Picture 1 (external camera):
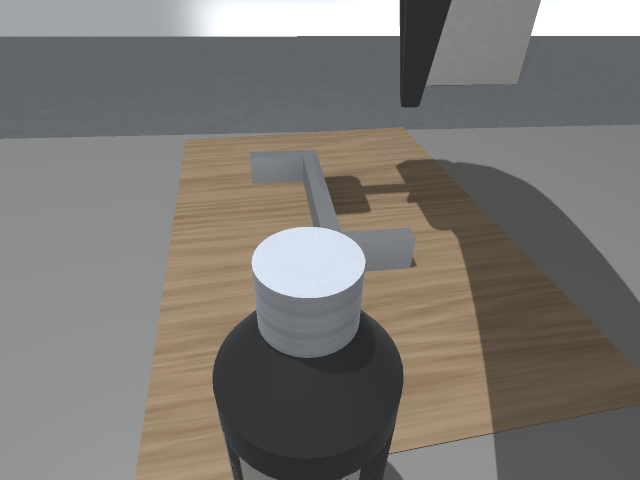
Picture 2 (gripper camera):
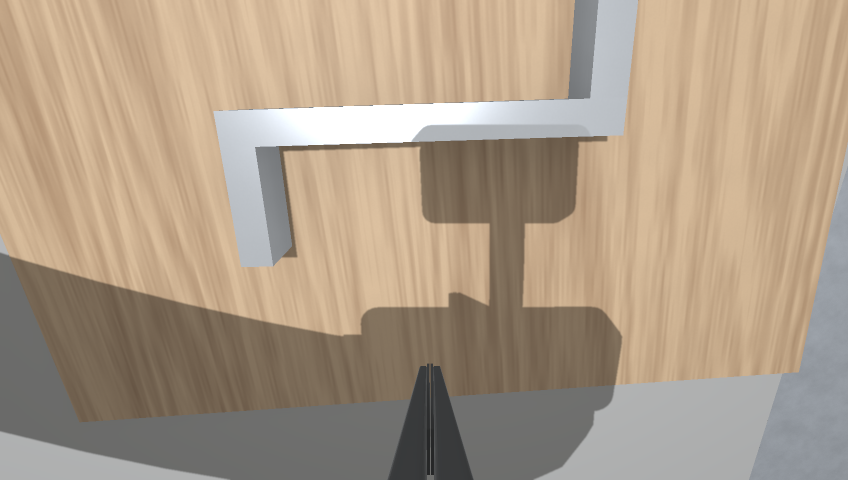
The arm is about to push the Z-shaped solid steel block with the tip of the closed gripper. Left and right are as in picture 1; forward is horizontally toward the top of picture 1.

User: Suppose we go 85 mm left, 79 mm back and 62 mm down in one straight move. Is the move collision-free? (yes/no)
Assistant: yes
